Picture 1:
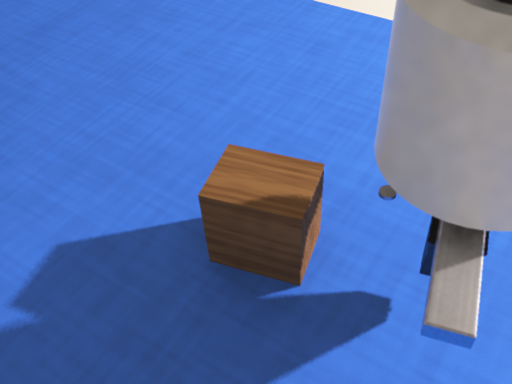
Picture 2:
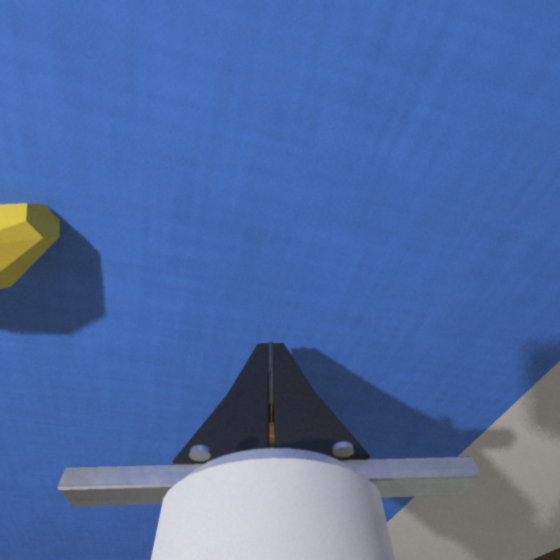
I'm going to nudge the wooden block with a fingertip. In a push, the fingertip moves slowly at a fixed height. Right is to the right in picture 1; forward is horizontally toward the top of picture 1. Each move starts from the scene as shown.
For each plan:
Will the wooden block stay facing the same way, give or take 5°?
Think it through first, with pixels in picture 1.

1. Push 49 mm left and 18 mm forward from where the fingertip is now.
Center of mass: (264, 214)
Path: (437, 268) to (296, 233)
The line of the push goes through the center of mass.
That leaves almost no lever to turn it.
Answer: Yes

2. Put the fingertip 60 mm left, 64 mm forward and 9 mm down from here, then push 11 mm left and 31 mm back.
Center of mass: (264, 214)
Path: (268, 169) to (242, 221)
Looking along the push, its line passes 12 mm right of the center of mass.
Pushing on the right turns it counterclockwise.
Answer: No

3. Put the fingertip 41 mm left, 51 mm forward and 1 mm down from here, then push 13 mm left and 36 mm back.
Center of mass: (264, 214)
Path: (311, 174) to (284, 240)
Looking along the push, its line passes 9 mm left of the center of mass.
Pushing on the left turns it clockwise.
Answer: No
